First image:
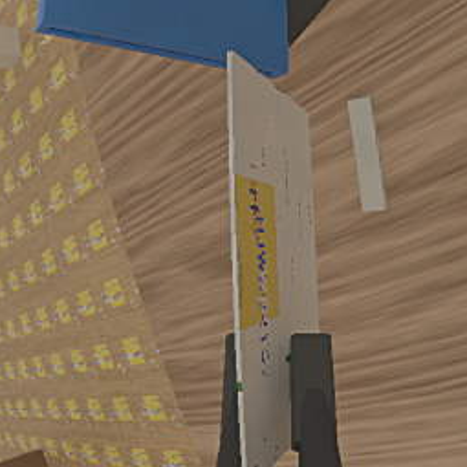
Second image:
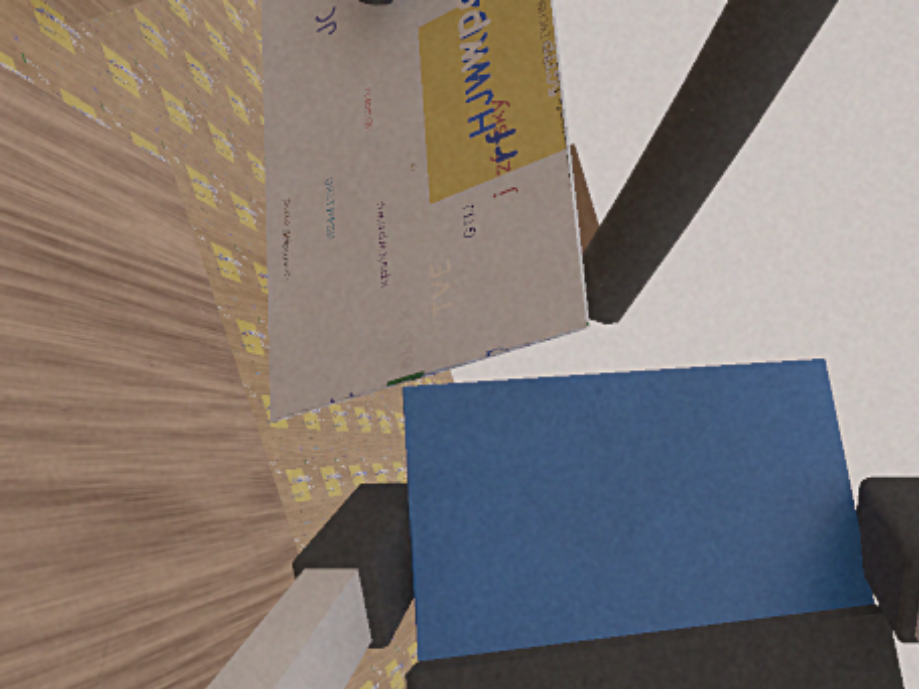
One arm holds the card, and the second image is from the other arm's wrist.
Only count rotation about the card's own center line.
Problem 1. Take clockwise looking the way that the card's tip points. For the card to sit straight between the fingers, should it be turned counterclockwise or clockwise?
clockwise
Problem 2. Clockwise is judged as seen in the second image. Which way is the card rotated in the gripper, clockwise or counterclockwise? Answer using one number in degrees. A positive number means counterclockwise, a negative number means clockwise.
-19
